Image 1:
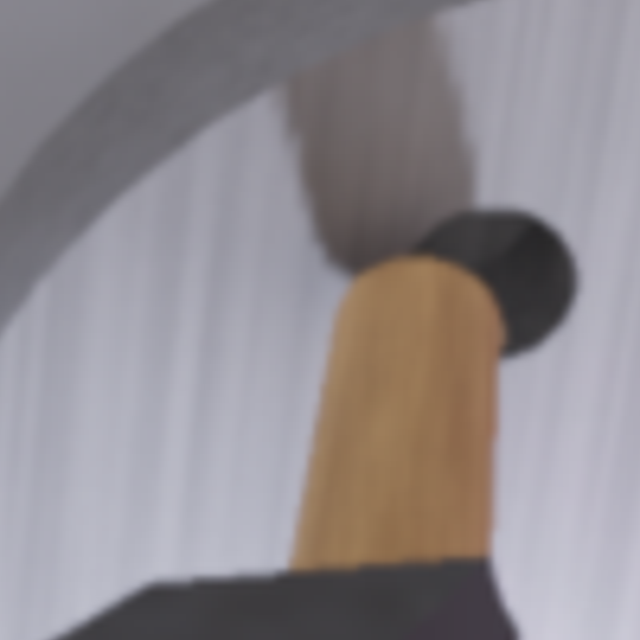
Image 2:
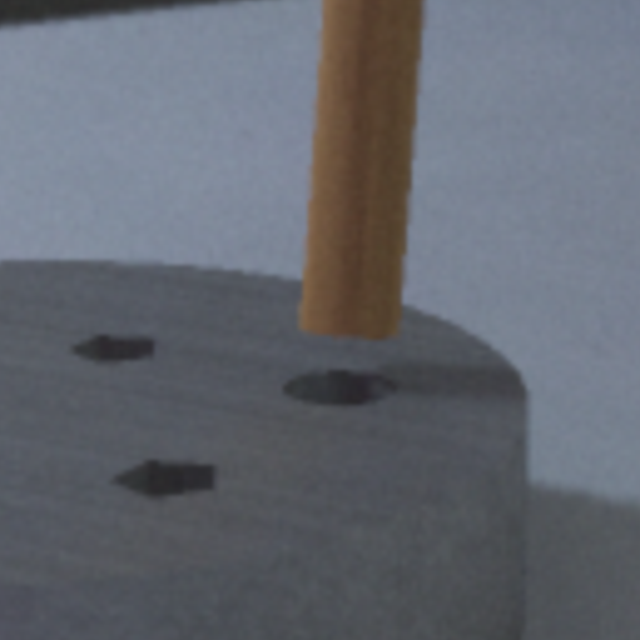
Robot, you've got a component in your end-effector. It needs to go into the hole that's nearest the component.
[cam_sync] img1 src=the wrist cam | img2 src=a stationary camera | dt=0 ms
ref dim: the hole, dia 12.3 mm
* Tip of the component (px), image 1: (418, 331)
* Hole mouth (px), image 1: (490, 285)
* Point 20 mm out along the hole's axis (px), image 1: (542, 404)
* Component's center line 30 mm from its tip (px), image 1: (395, 536)
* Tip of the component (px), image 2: (349, 331)
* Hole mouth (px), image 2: (339, 387)
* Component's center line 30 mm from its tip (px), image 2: (370, 55)
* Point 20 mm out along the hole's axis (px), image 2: (340, 206)
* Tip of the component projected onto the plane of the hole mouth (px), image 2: (349, 372)
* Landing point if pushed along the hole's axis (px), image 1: (408, 304)
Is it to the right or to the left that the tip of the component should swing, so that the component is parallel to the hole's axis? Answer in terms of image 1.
Left
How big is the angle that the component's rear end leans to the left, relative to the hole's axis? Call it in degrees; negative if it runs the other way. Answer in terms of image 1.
9.4
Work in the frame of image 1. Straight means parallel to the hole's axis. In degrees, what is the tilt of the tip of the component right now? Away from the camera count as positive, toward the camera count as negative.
+3.5°
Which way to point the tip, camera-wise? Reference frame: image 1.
Toward the camera.
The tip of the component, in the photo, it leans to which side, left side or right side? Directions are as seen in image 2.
left
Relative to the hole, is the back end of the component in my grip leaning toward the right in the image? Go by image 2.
Yes
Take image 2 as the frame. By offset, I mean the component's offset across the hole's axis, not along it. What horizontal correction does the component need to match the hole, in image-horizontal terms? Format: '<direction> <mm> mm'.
left 1.1 mm
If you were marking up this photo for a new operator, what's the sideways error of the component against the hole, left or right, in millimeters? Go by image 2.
Right, 1.1 mm
